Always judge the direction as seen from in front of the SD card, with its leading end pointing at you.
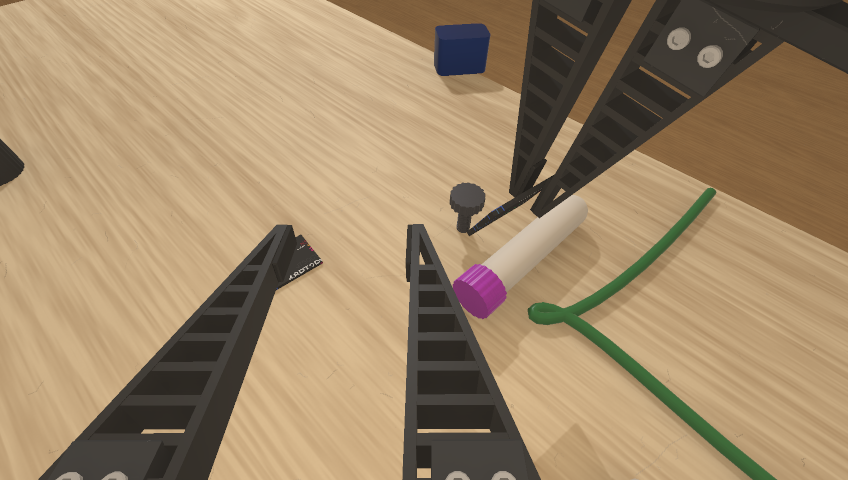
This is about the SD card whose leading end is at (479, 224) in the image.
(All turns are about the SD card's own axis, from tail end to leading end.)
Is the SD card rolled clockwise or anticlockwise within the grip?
Clockwise
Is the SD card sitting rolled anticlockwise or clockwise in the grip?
Clockwise
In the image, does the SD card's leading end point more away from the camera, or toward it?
Toward
